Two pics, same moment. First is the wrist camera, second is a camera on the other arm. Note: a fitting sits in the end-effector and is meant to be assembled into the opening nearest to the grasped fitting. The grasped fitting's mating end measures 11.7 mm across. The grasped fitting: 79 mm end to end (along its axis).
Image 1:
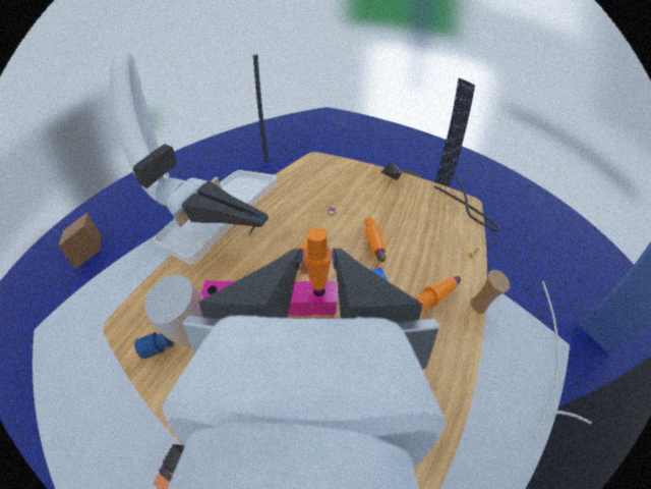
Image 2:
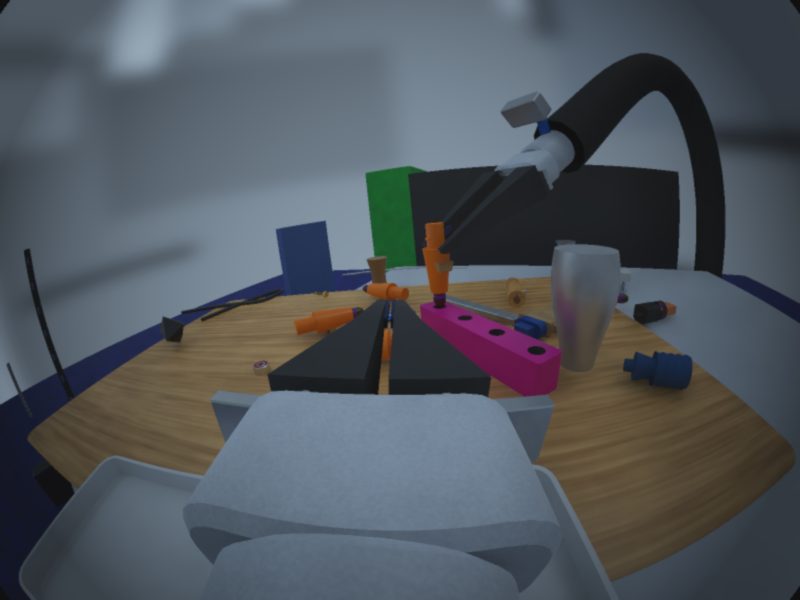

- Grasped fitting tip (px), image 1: [318, 291]
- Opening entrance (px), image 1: [319, 291]
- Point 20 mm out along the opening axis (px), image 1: [318, 279]
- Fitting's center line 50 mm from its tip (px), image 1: [317, 258]
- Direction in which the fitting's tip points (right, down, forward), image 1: [0.00, 0.71, 0.71]
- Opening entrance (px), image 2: [439, 306]
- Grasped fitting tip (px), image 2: [440, 306]
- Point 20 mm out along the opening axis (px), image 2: [438, 286]
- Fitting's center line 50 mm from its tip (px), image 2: [436, 254]
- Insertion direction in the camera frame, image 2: [0.10, 0.95, 0.29]
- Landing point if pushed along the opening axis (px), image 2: [440, 306]
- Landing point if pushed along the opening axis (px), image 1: [318, 291]
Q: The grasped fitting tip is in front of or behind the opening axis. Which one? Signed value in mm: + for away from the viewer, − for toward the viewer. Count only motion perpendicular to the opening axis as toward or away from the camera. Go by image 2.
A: -0.3
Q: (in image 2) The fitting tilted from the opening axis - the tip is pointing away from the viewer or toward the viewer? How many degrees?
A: 0°
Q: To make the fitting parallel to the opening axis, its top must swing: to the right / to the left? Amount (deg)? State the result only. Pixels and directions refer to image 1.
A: 0°
